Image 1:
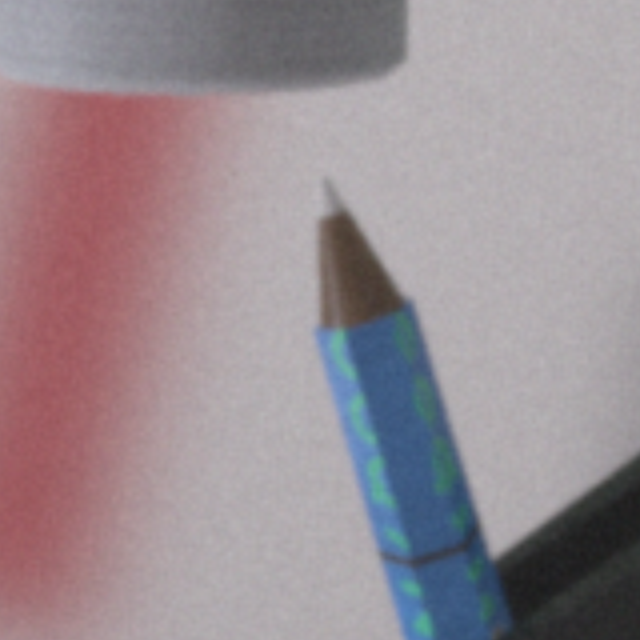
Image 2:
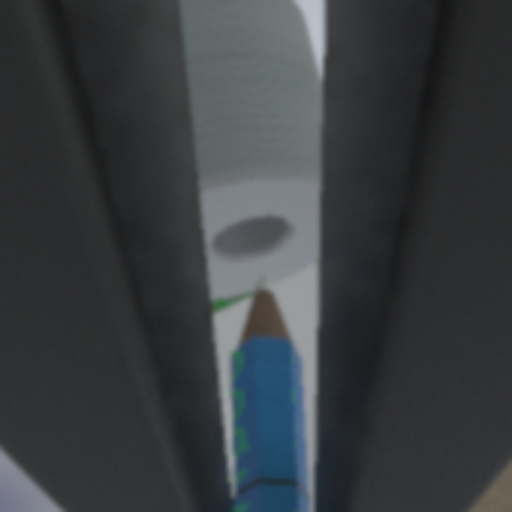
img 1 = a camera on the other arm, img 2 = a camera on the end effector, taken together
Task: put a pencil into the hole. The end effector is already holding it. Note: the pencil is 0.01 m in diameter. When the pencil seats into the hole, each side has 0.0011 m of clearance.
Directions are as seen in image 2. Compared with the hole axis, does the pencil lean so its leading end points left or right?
right
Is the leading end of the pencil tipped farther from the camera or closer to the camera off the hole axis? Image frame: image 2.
farther
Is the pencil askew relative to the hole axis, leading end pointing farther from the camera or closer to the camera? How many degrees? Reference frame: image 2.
14.6 degrees farther
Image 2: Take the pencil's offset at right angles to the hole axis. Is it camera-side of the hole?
Yes.
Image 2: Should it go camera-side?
No.
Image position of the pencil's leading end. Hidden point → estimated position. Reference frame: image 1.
[322, 178]
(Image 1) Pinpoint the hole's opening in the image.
[195, 61]
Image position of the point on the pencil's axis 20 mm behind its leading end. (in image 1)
[384, 385]
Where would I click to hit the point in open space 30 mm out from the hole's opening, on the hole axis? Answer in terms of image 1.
[197, 380]
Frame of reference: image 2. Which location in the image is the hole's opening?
[251, 239]
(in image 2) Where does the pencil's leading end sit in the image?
[262, 276]
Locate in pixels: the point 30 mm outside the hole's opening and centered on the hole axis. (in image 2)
[297, 423]
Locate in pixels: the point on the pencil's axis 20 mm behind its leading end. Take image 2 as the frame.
[267, 400]
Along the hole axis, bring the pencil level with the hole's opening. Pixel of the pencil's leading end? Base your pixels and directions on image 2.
[243, 199]
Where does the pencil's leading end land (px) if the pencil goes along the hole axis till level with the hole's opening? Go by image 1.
[322, 57]
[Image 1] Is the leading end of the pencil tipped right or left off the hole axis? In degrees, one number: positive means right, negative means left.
-16.4
